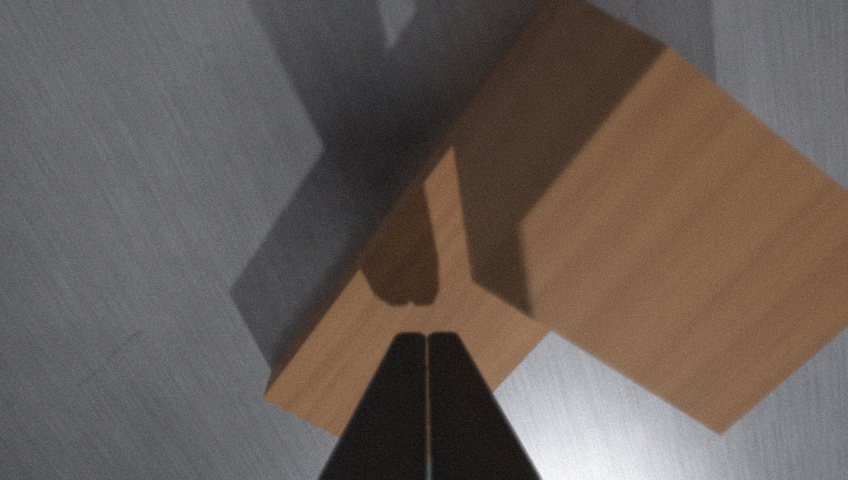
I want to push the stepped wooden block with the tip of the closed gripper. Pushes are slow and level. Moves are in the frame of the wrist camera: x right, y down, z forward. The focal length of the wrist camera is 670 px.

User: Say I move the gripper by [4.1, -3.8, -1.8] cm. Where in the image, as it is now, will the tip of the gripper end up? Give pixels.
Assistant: [642, 166]

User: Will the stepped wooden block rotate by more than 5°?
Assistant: Yes

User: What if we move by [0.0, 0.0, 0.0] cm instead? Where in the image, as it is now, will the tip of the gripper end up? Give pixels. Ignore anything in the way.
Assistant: [426, 349]
